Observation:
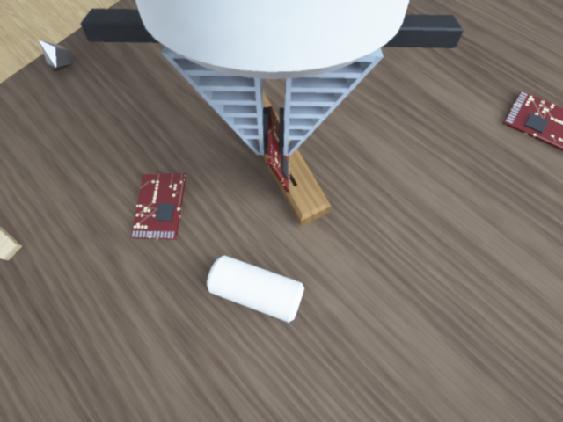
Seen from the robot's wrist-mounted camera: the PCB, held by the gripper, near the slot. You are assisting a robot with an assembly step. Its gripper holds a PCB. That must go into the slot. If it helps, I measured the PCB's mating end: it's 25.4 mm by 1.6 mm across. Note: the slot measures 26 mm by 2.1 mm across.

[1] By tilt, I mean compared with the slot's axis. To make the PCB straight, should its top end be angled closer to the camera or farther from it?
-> It should be angled farther from the camera.

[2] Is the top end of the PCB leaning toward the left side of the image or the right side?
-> Left side

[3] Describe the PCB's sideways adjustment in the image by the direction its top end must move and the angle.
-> Right, 9°

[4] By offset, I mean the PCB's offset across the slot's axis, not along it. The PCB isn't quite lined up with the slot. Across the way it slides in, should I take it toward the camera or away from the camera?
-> away

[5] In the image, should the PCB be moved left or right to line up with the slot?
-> Left

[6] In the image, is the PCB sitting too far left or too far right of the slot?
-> Right

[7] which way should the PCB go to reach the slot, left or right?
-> left

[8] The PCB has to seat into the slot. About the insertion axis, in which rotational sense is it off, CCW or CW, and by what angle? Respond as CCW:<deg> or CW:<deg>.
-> CW:27

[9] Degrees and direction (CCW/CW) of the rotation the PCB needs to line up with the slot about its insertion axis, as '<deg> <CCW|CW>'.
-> 27 CCW

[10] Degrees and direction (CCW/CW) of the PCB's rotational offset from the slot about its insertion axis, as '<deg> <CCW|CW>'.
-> 27 CW
